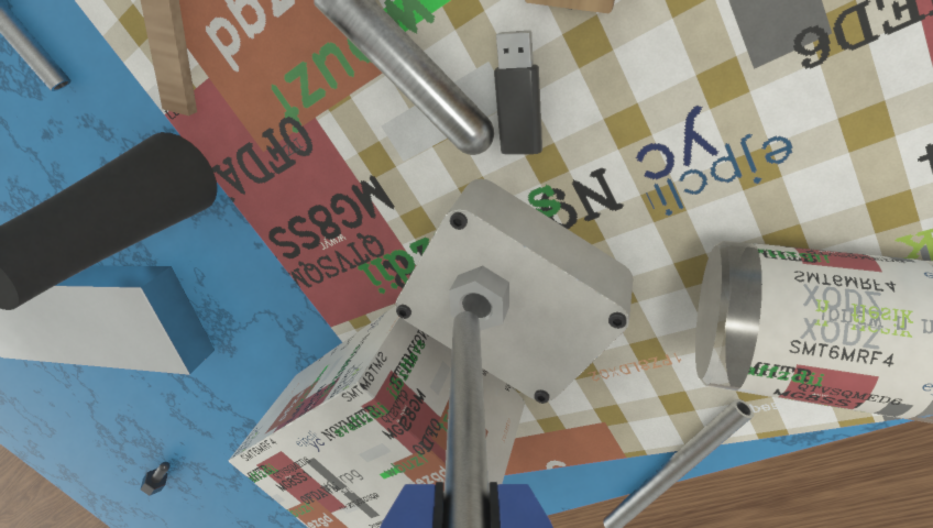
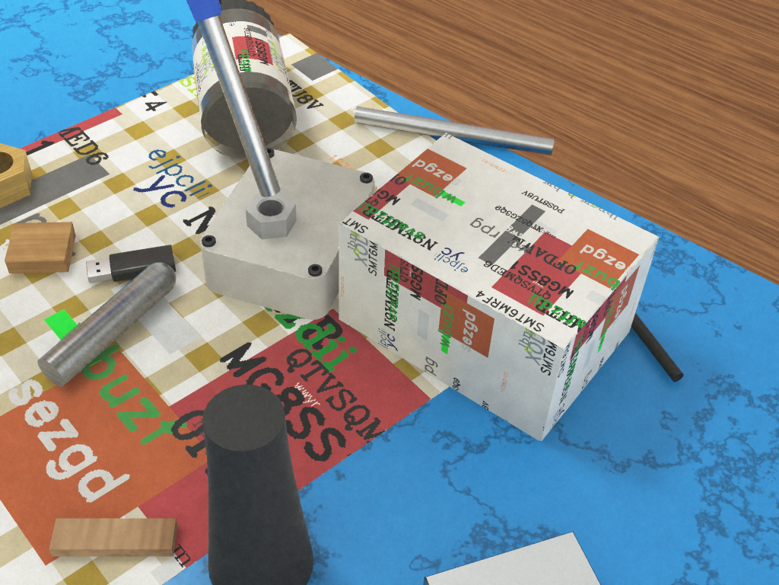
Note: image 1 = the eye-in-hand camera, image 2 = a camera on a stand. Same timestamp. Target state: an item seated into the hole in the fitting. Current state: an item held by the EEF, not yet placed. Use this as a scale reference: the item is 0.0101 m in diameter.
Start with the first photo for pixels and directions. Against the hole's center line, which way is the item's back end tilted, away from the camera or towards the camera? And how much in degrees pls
towards, 19°

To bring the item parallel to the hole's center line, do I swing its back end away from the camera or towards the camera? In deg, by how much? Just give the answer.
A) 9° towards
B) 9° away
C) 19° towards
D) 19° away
D

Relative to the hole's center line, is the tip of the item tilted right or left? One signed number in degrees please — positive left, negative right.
11

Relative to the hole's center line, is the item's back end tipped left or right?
right
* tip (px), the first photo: [466, 323]
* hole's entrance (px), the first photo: [475, 307]
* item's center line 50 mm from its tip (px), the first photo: [466, 396]
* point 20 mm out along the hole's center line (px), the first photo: [460, 339]
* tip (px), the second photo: [270, 191]
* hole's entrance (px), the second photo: [270, 206]
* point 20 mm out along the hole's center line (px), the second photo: [268, 175]
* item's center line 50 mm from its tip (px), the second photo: [236, 97]
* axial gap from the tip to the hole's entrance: 10 mm
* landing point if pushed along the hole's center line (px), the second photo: [271, 207]
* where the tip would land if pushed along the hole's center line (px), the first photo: [474, 307]
